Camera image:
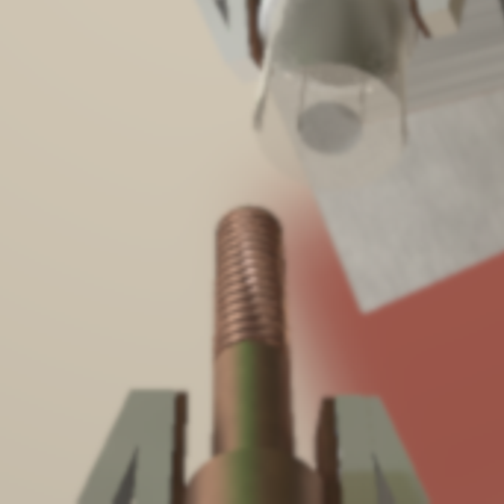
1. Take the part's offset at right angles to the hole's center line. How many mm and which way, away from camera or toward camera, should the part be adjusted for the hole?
2.5 mm away from the camera.
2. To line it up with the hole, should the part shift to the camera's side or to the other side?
the other side
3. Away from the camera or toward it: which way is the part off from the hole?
toward
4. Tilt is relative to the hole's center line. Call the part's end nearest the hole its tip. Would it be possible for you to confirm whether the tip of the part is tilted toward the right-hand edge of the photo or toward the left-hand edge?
It is tilted toward the left-hand edge.
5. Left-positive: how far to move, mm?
-6.3 mm
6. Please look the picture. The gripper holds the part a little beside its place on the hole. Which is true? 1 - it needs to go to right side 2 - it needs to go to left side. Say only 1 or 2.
1
